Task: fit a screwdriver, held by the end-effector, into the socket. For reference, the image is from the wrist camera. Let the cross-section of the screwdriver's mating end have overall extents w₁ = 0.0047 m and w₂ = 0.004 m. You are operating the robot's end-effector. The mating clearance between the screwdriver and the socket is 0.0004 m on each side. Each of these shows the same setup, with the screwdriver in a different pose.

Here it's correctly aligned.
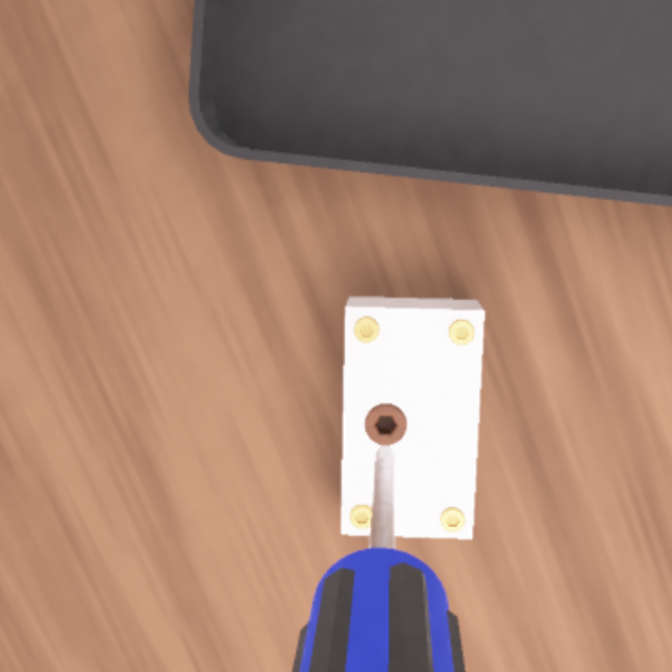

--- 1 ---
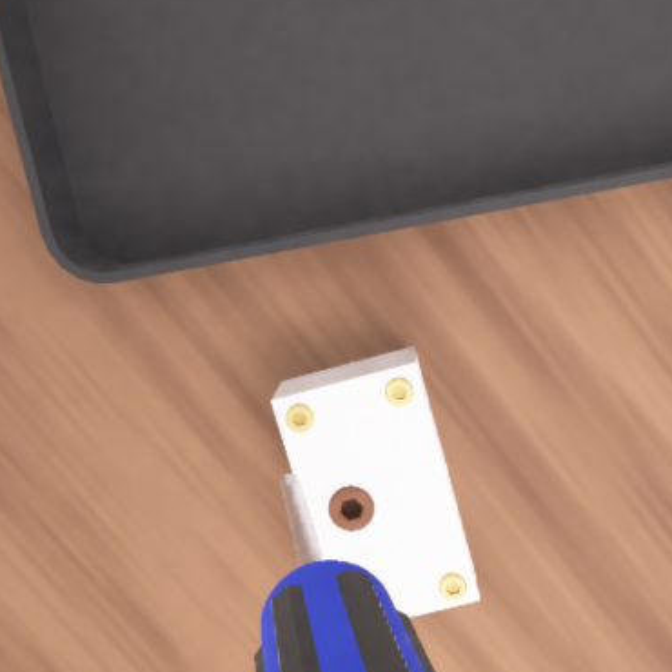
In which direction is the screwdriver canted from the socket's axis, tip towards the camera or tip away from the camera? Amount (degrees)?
5° away
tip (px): (290, 481)
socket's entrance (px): (351, 510)
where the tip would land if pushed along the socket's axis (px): (291, 477)
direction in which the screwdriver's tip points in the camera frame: [-0.14, -0.18, 0.97]

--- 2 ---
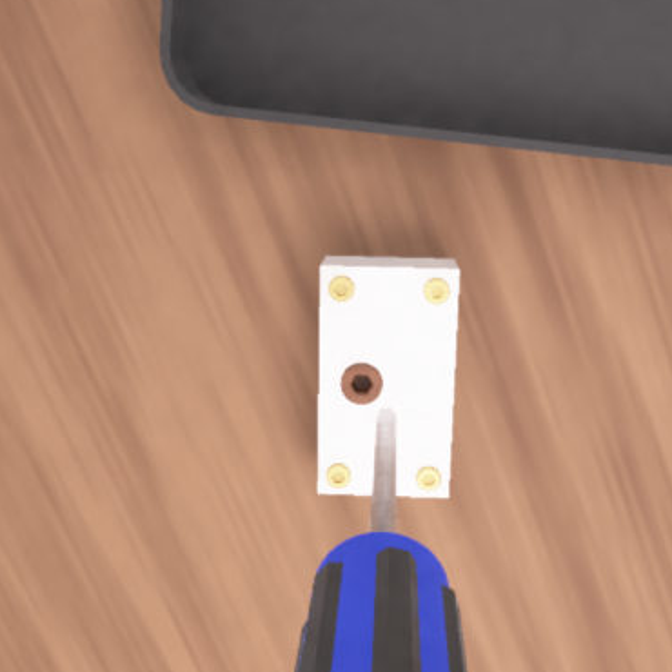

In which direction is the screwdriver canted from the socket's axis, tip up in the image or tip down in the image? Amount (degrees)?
2° up
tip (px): (386, 415)
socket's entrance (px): (361, 384)
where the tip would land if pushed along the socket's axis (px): (387, 385)
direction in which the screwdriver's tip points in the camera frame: [0.04, -0.31, 0.95]

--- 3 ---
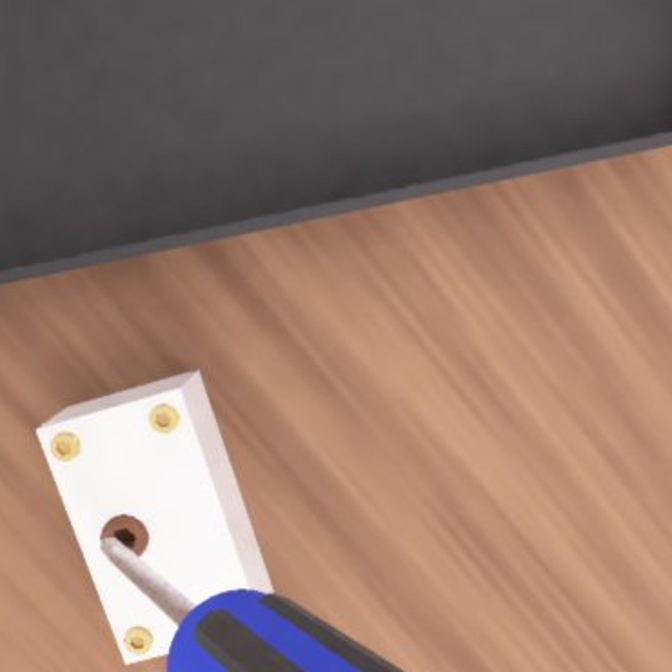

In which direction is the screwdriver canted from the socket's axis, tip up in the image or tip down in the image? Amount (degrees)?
8° down
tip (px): (109, 546)
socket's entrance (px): (123, 539)
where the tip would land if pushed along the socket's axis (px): (119, 532)
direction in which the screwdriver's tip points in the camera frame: [-0.45, -0.07, 0.89]
